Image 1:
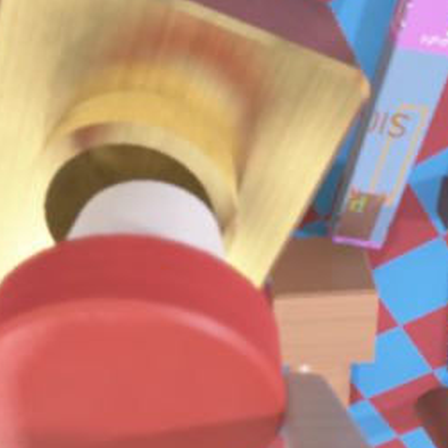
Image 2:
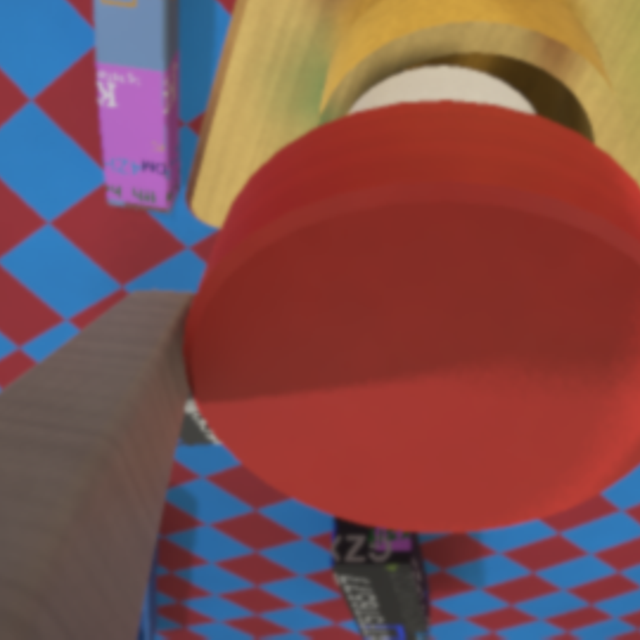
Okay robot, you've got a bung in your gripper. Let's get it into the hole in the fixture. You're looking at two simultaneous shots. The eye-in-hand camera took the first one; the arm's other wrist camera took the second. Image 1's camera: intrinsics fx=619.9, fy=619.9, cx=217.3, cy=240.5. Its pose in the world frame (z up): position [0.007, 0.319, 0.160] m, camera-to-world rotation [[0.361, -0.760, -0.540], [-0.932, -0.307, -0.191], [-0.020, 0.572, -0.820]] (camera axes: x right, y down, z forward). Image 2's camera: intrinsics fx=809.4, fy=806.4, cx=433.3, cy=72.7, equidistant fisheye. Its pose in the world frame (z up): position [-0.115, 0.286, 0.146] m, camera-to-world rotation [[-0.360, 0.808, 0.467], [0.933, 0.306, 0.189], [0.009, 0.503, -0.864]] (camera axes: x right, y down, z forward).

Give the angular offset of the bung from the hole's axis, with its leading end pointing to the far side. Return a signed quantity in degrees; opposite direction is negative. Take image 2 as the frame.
5
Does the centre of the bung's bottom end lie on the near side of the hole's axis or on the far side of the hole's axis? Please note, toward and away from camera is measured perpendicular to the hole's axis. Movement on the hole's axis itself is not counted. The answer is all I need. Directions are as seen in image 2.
Near side
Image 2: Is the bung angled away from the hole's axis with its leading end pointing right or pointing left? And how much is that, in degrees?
1° right
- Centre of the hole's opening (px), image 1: [129, 221]
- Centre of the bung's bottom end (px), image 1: [148, 240]
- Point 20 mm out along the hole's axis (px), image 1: [112, 288]
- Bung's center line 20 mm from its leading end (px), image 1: [137, 319]
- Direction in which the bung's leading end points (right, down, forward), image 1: [0.00, -0.64, 0.77]
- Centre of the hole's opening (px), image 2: [471, 162]
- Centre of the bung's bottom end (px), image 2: [442, 163]
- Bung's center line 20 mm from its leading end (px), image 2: [441, 266]
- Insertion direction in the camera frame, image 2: [-0.01, -0.50, 0.86]
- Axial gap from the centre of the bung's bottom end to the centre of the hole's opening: 3 mm
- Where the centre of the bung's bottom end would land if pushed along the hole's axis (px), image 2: [441, 148]
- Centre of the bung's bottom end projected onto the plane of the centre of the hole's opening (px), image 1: [150, 230]
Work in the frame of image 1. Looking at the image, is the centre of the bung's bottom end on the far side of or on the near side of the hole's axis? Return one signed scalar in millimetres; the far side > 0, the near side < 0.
1
